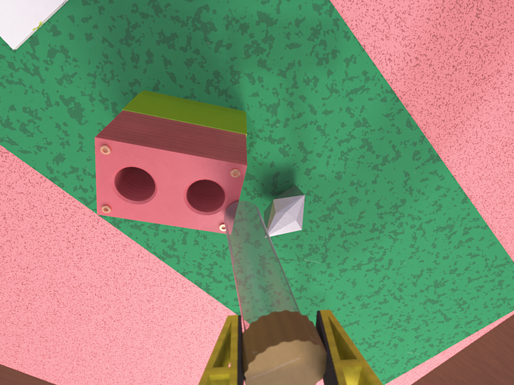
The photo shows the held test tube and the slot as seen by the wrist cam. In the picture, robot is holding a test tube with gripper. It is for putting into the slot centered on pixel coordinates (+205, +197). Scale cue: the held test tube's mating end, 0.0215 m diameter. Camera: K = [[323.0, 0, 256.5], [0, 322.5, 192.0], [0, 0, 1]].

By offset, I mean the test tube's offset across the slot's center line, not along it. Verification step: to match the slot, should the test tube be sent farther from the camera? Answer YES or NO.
NO
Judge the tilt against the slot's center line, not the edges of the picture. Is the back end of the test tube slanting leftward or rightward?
It slants rightward.
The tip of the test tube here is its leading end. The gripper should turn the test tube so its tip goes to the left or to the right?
So the tip goes to the right.
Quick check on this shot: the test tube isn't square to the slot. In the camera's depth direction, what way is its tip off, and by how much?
Away from the camera, 7°
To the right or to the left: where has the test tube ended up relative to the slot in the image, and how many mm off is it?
To the right, 21.7 mm
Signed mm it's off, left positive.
-21.7 mm
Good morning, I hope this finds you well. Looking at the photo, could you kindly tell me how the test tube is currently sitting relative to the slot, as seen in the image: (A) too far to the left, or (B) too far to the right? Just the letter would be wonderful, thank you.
B
